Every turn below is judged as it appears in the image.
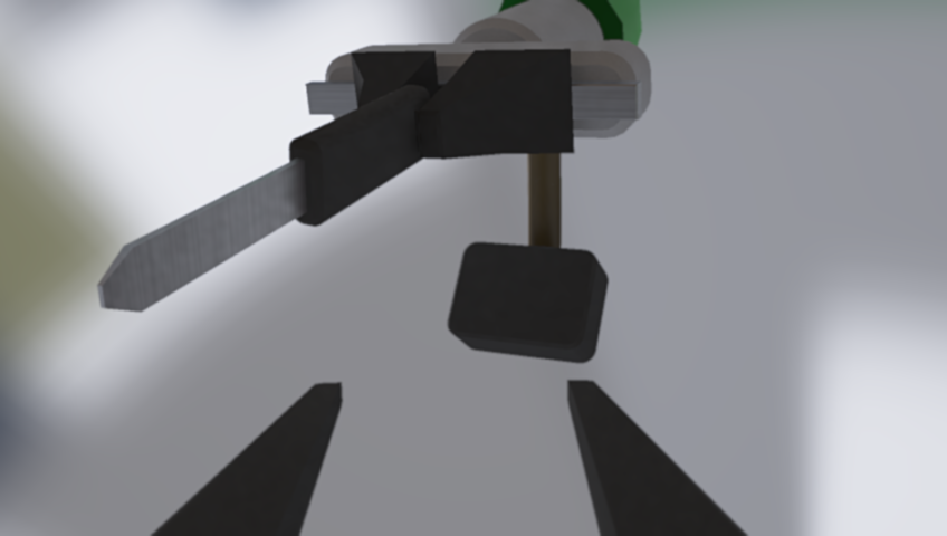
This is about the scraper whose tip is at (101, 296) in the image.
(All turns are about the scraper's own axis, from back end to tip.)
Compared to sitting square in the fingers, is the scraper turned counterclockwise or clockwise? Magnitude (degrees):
Clockwise, 7°
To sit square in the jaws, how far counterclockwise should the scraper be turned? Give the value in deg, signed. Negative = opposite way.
7
